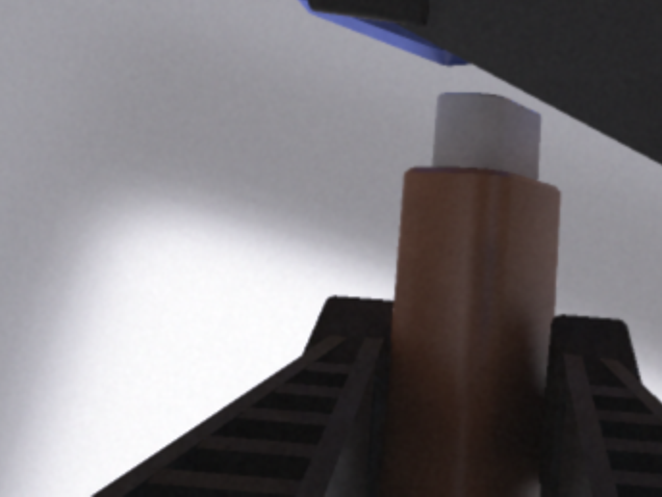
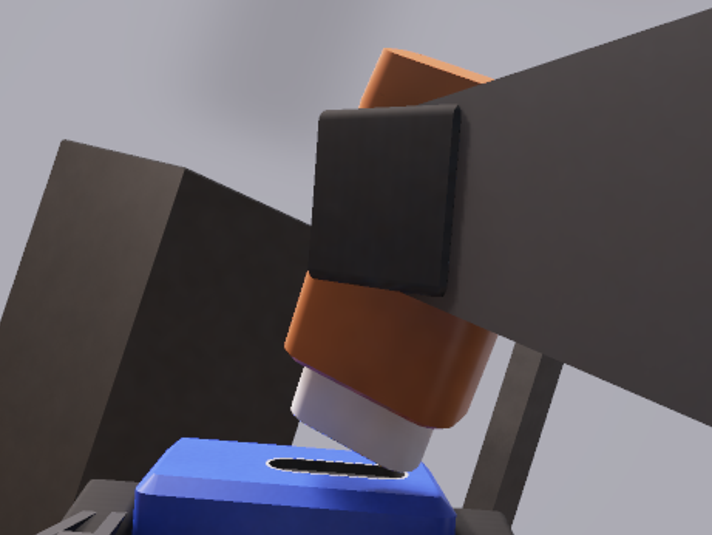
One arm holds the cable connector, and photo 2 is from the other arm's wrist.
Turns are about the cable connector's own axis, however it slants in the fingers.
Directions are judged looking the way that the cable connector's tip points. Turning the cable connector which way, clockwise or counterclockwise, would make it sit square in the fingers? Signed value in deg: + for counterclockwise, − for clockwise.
-21

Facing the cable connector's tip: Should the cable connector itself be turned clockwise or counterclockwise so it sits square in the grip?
Counterclockwise

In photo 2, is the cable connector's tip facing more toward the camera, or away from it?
Away
